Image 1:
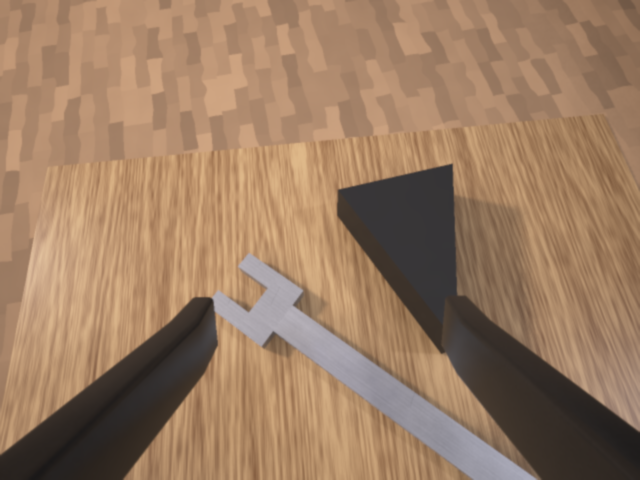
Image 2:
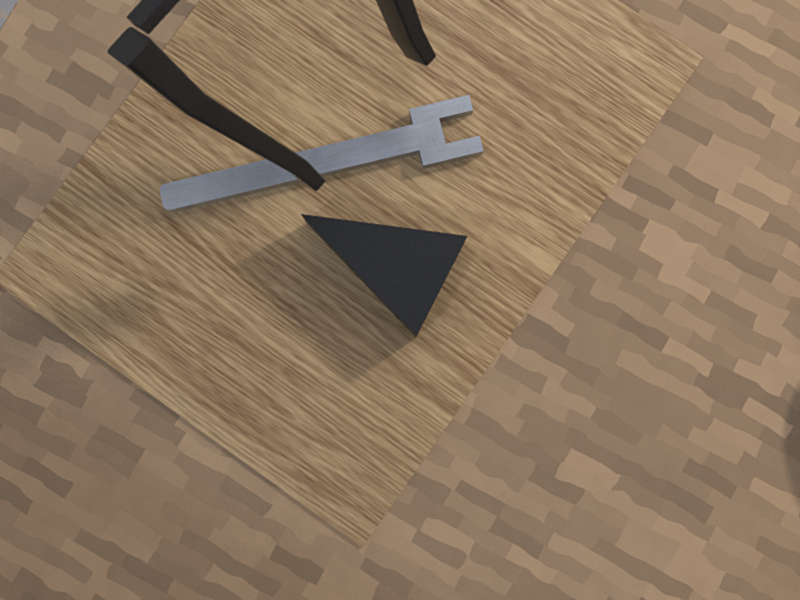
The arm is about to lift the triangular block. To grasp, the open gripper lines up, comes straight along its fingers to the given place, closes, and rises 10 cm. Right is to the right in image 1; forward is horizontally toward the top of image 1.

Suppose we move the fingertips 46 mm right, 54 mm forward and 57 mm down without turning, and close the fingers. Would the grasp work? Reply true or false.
true

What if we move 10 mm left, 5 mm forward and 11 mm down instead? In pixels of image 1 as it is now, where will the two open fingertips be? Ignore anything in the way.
(199, 314) and (408, 313)

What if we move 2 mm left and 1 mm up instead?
(210, 322) and (440, 321)
